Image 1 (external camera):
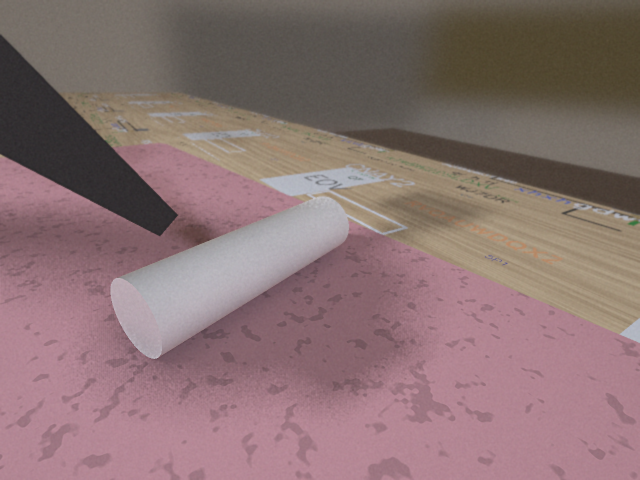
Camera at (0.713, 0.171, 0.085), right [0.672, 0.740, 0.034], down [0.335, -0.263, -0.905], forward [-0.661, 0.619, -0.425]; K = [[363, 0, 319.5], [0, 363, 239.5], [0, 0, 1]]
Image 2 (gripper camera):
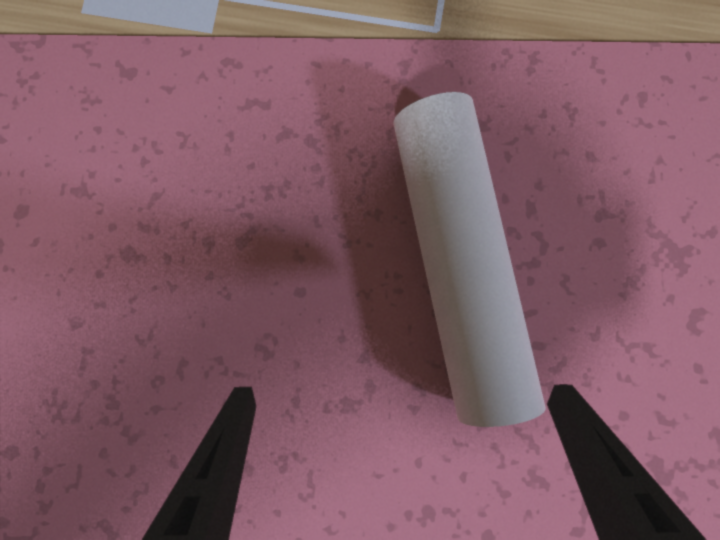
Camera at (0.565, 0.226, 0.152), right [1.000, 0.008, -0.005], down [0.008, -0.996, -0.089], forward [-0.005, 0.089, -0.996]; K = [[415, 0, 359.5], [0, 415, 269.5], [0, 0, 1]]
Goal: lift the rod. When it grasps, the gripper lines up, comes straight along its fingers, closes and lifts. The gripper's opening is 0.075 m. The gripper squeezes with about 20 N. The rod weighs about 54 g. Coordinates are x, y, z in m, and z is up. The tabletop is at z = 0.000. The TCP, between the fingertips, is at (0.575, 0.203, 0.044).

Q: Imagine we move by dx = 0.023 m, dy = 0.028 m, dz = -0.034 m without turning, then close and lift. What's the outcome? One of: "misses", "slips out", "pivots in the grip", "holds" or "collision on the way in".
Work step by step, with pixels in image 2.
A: Open fingertips: (349, 291) and (570, 289)
Their height above the table: 0.010 m
Way in: clear.
The fingers overlap it by 0.026 m from their tips.
Width at the pads: 0.029 m
Once gripped, the pads press on it about 10° from head-on.
Weight: about 54 g
Center of mass: (465, 258)
The pads can hold that.
Answer: holds

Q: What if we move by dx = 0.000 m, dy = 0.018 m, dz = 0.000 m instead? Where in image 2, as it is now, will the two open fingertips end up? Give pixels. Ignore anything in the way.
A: (255, 326) and (547, 324)

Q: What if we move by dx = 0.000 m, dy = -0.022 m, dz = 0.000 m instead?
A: (251, 485) and (553, 483)

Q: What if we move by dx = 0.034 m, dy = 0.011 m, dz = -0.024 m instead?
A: (383, 345) and (623, 343)

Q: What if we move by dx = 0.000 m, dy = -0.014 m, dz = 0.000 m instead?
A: (252, 453) and (552, 451)

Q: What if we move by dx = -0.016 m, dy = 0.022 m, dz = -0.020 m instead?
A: (221, 308) and (466, 306)
